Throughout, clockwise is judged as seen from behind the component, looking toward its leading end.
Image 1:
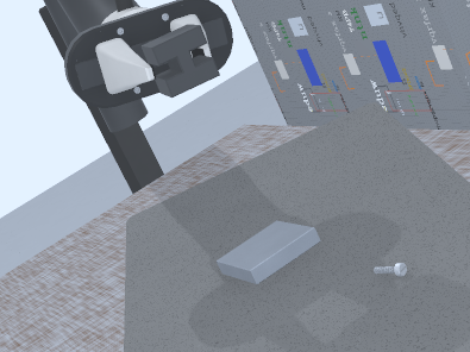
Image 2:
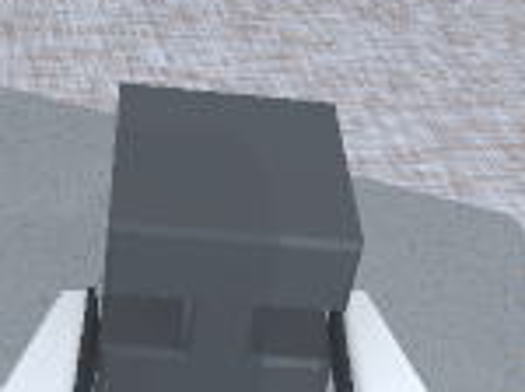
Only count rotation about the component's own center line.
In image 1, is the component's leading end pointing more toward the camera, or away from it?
Toward
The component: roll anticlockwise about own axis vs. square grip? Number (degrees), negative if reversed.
-7
